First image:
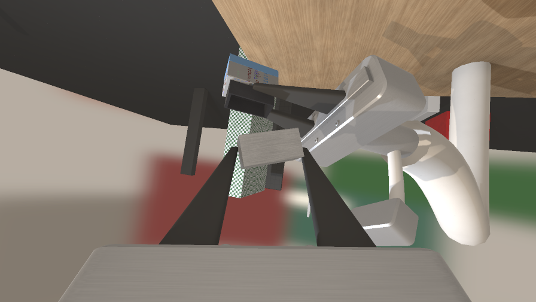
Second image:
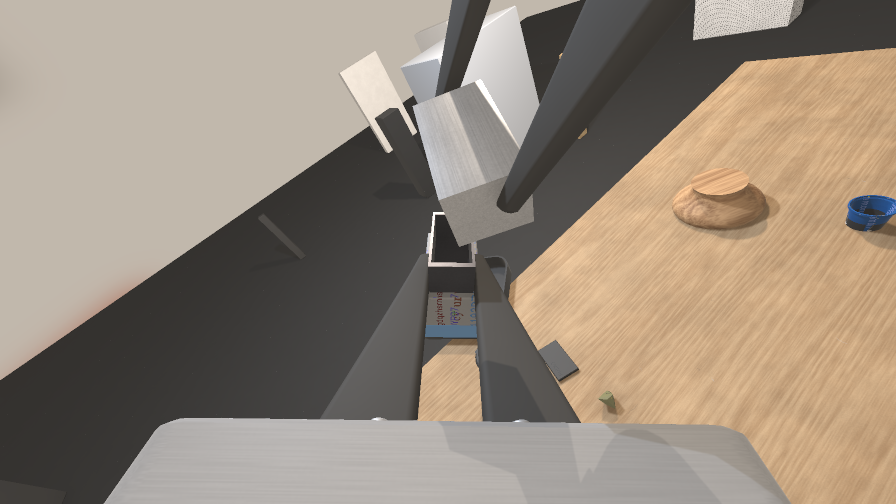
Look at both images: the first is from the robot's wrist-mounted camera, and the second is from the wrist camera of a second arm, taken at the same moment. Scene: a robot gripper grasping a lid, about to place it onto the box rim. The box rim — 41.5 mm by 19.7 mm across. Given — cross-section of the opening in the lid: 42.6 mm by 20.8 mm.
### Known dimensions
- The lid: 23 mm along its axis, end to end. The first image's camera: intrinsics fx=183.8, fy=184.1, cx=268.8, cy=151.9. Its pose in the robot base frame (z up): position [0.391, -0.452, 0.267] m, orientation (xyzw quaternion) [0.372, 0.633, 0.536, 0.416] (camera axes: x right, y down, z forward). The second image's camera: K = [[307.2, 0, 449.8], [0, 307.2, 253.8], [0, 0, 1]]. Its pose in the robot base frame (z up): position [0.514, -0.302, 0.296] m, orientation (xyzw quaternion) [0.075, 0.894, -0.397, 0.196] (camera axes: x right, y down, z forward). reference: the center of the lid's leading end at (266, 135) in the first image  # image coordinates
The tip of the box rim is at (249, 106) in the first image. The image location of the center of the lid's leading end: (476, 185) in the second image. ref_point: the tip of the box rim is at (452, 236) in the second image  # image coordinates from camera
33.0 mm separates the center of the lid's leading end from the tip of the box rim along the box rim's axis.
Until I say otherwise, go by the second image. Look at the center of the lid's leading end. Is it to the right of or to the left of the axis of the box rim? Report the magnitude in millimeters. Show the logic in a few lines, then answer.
Leading end at (476, 185), box rim at (452, 236)
Gap along the axis ≈ 33.0 mm
Pushed straight on, it lands at (472, 255)
Its miss has a component of 20.8 px to the right
Scale that way ≈ 2.24 px/mm
Offset = 20.8 / 2.24 = 9.3 mm
So: 9.3 mm right

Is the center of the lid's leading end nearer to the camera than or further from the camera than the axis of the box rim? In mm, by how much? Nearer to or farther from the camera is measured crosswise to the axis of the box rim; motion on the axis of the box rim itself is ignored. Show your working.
The second image: leading end at (476, 185), box rim at (452, 236)
The first image: leading end at (266, 135), box rim at (249, 106)
Let g be the gap along the axis, d the offset away from the second image's camera, and s the offset to the right in the second image
s ≈ 9.3 mm
In the second image it looks 18.4 mm out along the axis: 0.8 g + 0.6 d - 0.02 s = 18.4
In the first image it looks 15.0 mm across the axis (right is positive): -0.95 d + 0.3 s = 15.0
Solving: g = 32.9 mm, d = -12.9 mm
So: 12.9 mm nearer

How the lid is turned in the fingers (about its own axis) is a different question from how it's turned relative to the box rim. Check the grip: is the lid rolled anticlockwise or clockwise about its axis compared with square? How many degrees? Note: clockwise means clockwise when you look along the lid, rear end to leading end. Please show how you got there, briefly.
Across its leading end, its midline runs from (444, 197) to (509, 173)
Square in the fingers, that would run from (447, 202) to (506, 168)
So it's rolled about 13° clockwise
So: 13° clockwise

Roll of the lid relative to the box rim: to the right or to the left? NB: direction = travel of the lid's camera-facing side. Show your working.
Across its leading end, its midline runs from (444, 197) to (509, 173)
Matched to the box rim, that would run from (443, 192) to (511, 178)
So it's rolled about 11° to the right
So: Right

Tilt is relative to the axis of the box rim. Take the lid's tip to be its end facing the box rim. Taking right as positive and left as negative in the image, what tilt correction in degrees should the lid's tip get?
-14°

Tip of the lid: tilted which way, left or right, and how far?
14° to the right

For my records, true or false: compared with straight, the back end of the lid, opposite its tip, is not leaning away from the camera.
True

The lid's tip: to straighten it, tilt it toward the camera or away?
Toward, by 18°.

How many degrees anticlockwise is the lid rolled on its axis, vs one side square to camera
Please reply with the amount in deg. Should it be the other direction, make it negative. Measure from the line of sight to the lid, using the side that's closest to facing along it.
5
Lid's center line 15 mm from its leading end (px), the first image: (269, 153)
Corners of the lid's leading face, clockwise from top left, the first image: (238, 134), (298, 127), (287, 135), (236, 142)
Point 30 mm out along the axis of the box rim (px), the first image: (247, 134)
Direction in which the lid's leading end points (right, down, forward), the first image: [-0.18, -0.98, 0.12]
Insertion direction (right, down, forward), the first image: [-0.01, -0.88, 0.47]
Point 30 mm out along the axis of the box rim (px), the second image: (452, 176)
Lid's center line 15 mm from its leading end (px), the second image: (468, 153)
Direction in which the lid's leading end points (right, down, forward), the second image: [0.26, 0.51, 0.82]
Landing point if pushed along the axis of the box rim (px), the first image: (266, 104)

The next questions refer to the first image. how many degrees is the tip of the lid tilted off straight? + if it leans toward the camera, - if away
+20°

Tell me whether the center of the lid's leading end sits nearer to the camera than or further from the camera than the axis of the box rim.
Nearer

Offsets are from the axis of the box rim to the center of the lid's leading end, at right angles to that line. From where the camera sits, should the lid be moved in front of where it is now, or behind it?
behind
